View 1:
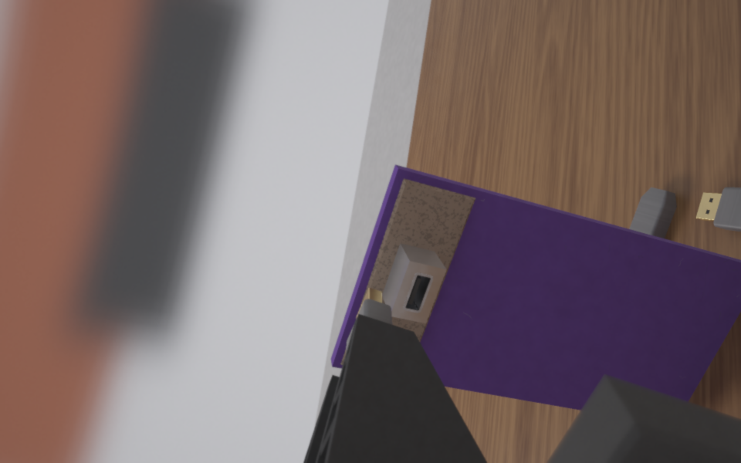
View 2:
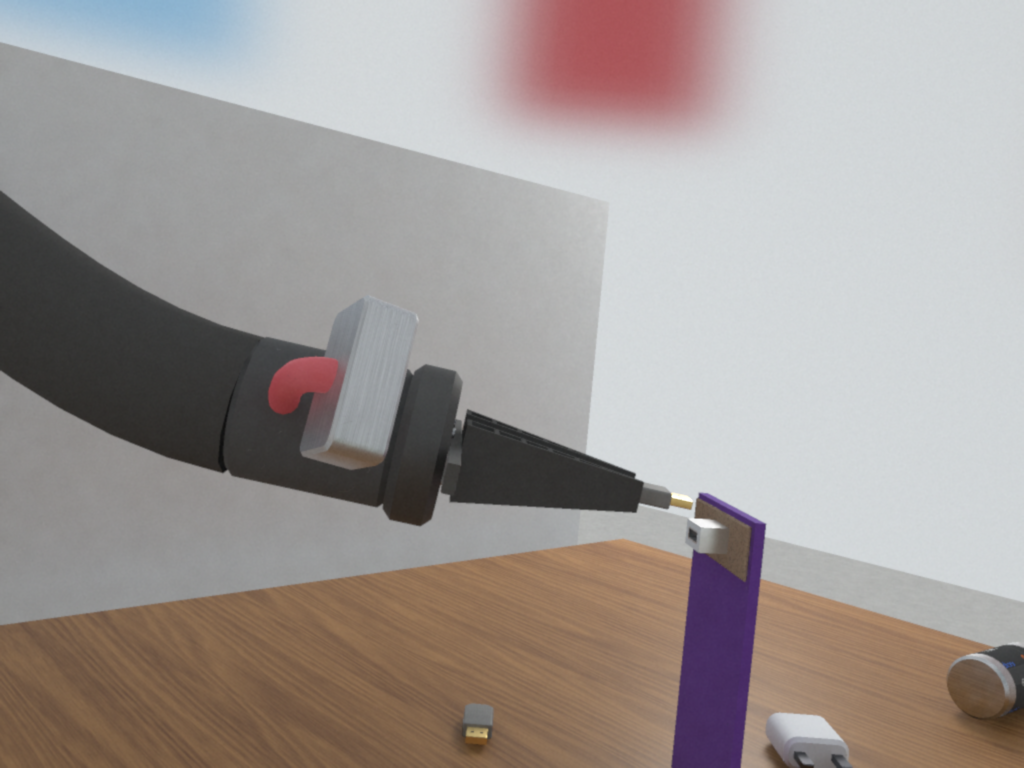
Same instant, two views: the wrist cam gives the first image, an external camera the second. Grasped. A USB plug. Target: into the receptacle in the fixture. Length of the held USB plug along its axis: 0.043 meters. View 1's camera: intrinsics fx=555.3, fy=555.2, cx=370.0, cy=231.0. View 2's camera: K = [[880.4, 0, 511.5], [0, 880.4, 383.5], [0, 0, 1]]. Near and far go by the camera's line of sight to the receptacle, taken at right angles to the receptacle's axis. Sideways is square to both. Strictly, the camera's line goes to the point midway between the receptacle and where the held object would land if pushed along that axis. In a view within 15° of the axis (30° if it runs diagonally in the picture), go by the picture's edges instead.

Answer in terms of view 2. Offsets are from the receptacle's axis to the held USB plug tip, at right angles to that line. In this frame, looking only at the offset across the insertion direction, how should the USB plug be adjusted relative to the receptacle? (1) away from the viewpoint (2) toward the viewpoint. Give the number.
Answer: 2

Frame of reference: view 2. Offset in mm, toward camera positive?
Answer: -4 mm

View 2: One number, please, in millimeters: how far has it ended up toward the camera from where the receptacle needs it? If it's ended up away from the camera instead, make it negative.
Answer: -4 mm

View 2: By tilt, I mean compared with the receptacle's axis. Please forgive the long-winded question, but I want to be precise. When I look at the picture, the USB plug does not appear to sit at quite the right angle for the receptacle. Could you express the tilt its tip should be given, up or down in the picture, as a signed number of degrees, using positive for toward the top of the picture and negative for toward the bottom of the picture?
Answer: +9°

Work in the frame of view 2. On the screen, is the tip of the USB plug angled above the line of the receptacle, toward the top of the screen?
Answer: No

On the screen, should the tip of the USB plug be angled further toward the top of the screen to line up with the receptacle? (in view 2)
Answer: Yes

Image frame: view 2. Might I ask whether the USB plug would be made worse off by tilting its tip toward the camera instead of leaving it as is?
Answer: Yes

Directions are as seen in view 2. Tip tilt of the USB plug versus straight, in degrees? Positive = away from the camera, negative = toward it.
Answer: -2°

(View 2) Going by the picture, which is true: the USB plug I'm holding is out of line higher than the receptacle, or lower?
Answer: higher

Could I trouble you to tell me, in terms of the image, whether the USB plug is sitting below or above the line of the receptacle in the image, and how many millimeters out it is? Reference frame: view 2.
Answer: Above, 16 mm
